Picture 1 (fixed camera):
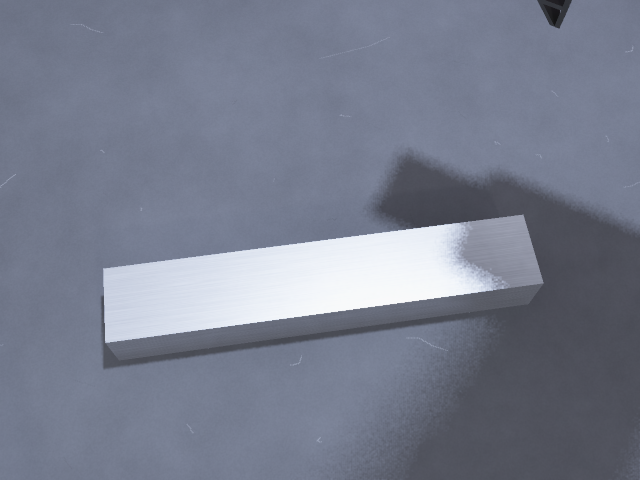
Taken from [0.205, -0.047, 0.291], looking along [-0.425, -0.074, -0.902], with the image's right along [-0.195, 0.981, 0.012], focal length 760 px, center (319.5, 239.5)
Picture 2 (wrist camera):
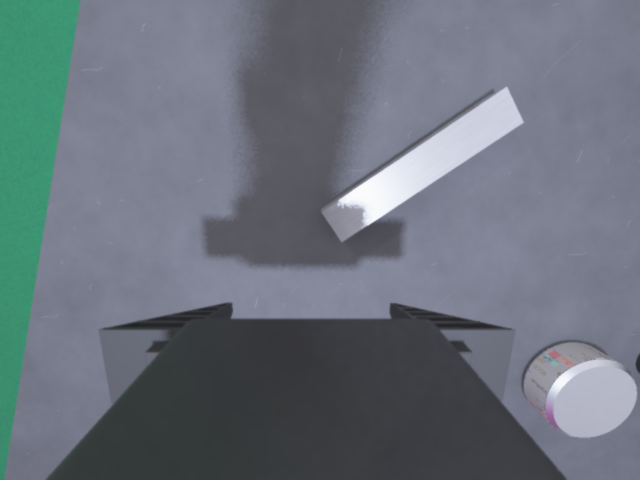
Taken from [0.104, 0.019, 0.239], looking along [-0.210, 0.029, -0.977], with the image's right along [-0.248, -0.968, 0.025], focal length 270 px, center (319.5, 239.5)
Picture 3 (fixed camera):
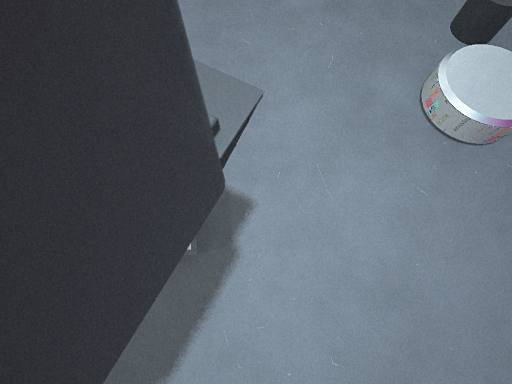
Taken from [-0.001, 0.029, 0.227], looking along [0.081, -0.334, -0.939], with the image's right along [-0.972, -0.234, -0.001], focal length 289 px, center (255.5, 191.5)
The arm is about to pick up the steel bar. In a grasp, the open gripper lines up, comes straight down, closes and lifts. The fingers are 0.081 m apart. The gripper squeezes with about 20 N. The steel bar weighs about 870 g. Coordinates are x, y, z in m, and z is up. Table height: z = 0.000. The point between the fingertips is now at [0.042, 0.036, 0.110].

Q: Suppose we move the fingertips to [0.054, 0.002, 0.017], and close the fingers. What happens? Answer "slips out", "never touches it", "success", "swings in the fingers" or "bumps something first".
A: slips out

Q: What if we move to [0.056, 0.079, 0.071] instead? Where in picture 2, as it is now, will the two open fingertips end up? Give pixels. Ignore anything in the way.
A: [179, 277] and [304, 277]

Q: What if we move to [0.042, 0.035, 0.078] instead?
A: [248, 283] and [376, 284]

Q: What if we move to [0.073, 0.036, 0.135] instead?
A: [190, 267] and [391, 268]

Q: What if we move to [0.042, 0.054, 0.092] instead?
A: [212, 300] and [351, 301]
